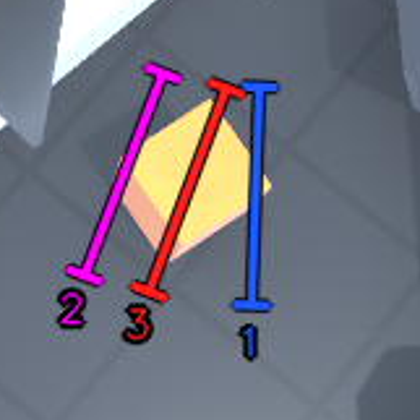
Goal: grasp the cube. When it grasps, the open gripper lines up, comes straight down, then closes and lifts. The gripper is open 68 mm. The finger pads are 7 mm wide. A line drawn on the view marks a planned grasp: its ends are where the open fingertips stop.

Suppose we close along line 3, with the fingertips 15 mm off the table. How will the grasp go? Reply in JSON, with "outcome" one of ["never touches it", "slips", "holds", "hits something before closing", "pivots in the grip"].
{"outcome": "holds"}
